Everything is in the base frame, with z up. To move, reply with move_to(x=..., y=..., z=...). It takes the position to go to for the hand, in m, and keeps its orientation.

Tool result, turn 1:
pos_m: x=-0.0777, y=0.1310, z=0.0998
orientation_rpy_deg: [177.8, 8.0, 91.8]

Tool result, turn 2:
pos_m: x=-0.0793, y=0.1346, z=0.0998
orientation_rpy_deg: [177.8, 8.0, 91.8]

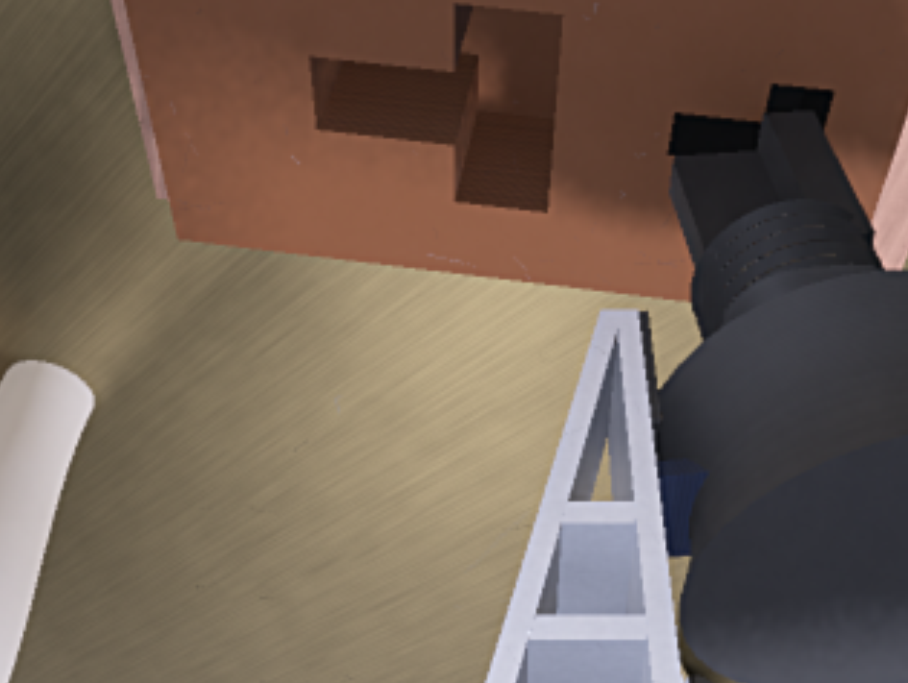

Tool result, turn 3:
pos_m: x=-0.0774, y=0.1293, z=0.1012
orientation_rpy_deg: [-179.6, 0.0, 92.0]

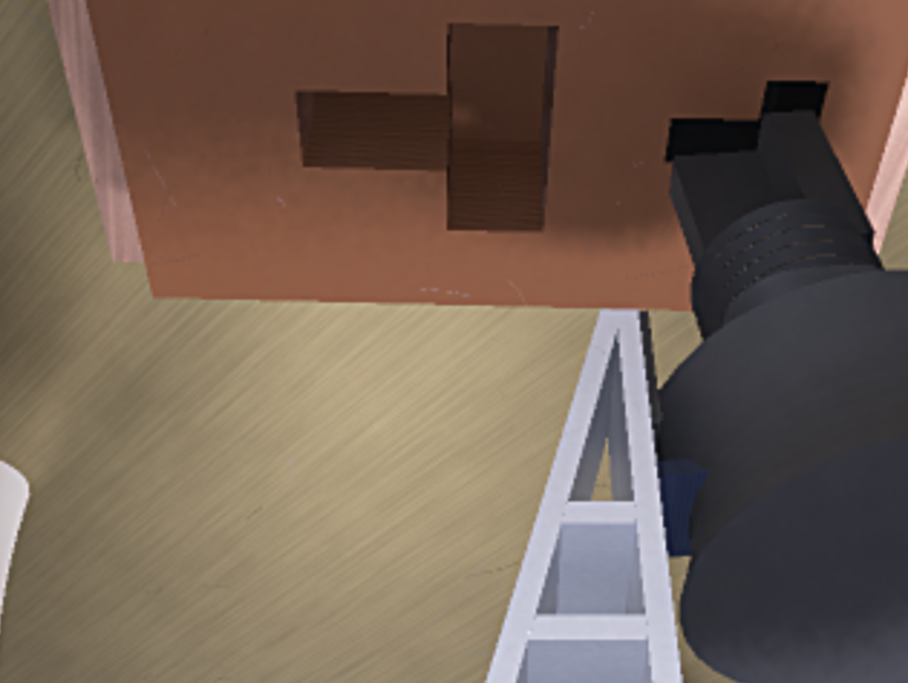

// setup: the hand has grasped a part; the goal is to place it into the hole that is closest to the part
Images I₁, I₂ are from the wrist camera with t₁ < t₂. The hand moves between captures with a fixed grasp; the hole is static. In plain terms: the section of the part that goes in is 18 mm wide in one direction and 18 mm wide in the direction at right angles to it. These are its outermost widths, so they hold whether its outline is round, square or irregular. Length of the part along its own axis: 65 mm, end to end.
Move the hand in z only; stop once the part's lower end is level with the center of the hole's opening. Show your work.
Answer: Now at x=-0.0774, y=0.1293, z=0.1012
Move by x=0.0000, y=0.0000, z=-0.0032
x: -0.0774 + 0.0000 = -0.0774
y: 0.1293 + 0.0000 = 0.1293
z: 0.1012 - 0.0032 = 0.0980
Answer: move_to(x=-0.0774, y=0.1293, z=0.0980)

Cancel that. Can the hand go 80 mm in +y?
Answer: move_to(x=-0.0774, y=0.2093, z=0.1012)

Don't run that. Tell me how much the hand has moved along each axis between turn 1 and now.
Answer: x=0.0003, y=-0.0017, z=0.0014
